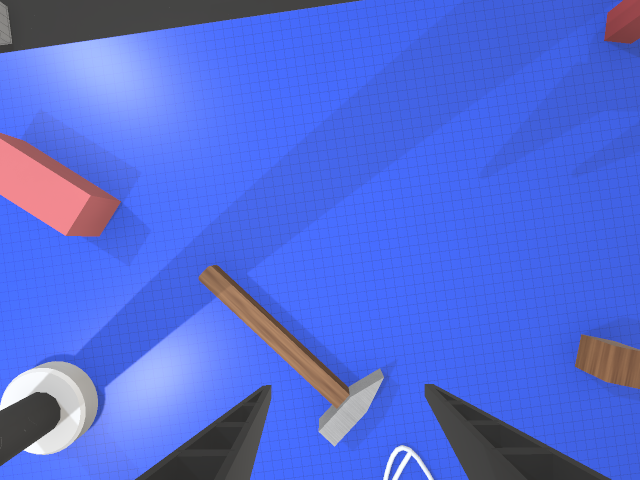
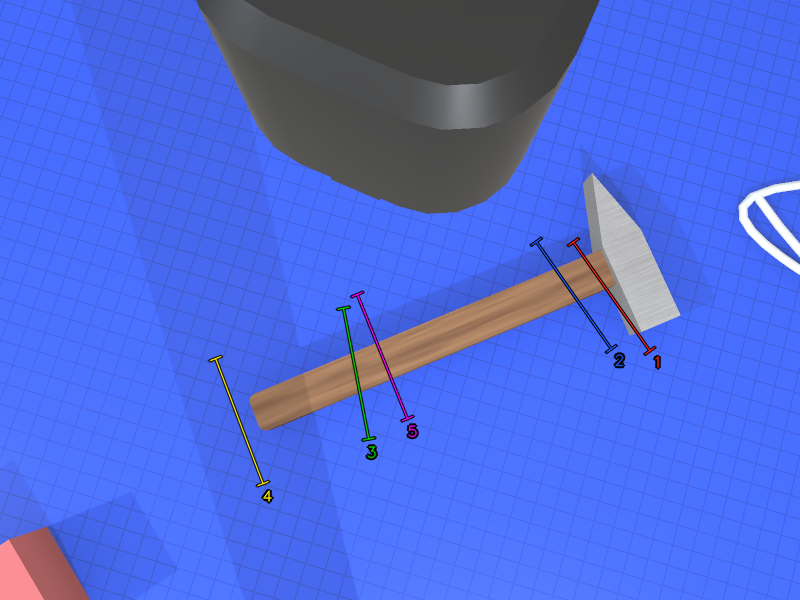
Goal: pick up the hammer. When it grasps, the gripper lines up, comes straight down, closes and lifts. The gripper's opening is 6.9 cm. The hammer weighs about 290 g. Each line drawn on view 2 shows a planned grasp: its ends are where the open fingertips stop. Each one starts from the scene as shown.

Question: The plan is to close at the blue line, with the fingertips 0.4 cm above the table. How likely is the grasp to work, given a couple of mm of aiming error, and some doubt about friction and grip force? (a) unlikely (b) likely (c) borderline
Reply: b

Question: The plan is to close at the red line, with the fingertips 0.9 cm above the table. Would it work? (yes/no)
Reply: yes
